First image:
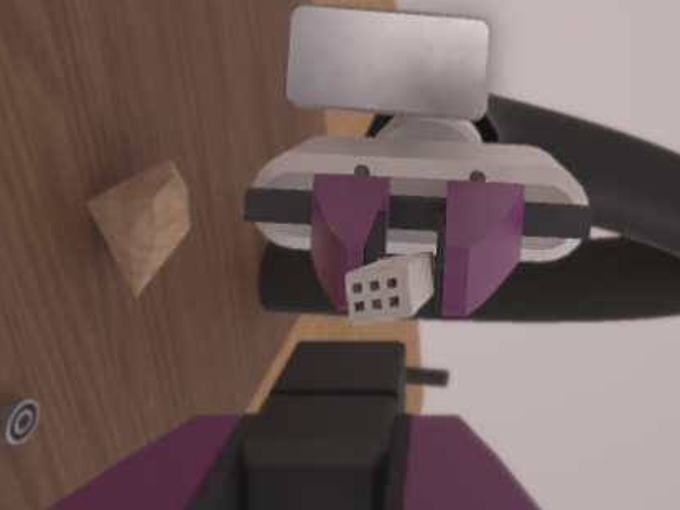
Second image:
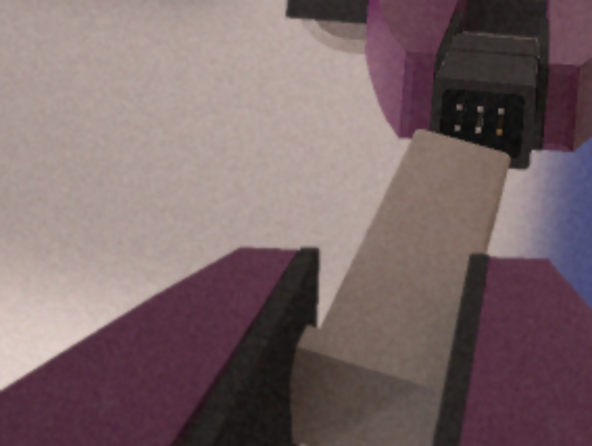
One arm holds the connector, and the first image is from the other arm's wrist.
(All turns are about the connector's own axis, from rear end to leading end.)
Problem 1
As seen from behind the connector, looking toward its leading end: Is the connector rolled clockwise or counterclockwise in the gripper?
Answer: Clockwise

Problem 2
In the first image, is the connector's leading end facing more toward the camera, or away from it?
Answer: Toward
